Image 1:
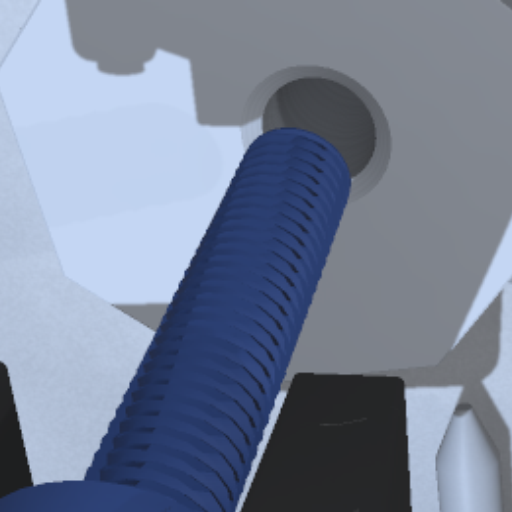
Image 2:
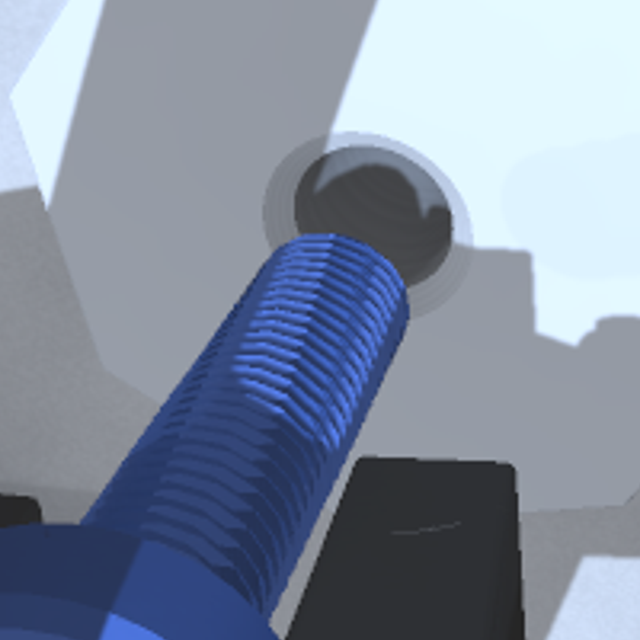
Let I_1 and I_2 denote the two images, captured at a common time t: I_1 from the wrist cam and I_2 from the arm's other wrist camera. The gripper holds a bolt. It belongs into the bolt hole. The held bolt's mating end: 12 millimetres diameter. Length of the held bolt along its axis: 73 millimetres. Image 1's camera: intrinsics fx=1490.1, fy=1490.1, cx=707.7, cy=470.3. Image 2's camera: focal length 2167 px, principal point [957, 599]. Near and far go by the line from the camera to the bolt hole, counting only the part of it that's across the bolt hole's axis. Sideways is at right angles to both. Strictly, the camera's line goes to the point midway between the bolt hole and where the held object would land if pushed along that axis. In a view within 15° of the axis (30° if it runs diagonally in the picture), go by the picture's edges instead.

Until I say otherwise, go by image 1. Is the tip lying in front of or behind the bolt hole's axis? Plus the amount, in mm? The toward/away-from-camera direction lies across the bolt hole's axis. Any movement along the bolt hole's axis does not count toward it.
0.4 mm in front
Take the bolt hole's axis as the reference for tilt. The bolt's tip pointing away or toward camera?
toward
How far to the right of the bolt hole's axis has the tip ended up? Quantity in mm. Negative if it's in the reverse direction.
-0.2
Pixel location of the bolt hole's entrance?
[316, 138]
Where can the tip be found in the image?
[298, 174]
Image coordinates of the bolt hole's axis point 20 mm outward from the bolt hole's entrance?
[285, 205]
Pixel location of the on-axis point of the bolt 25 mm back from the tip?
[243, 302]
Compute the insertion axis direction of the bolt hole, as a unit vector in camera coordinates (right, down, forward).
[-0.06, -0.54, 0.84]
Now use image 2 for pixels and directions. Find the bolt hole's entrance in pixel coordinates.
[368, 229]
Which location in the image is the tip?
[333, 303]
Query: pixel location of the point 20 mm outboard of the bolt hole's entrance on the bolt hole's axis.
[308, 344]
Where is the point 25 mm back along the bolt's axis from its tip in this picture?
[260, 427]
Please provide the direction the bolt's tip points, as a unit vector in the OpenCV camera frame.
[-0.06, -0.46, 0.89]
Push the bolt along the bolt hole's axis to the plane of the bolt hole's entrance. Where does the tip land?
[368, 234]
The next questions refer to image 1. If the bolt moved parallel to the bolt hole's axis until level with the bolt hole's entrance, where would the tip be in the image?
[316, 134]
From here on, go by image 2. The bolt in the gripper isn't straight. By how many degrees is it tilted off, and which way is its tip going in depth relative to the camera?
8°, tip away from the camera
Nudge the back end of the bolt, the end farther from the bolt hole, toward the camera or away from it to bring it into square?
Away from it
